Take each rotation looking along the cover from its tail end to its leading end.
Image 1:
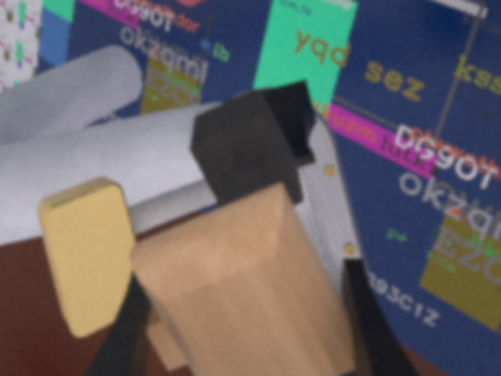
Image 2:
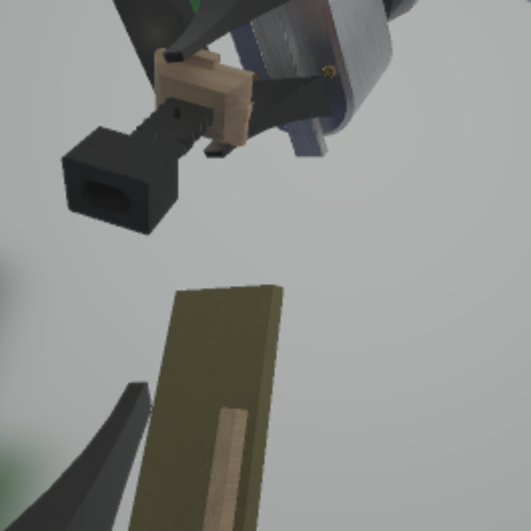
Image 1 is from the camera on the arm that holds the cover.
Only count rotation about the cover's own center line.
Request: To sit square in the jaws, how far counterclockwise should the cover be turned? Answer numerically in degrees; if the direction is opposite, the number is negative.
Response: -24

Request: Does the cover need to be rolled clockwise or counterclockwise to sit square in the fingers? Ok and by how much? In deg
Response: 24° clockwise

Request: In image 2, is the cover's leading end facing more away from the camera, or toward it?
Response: toward
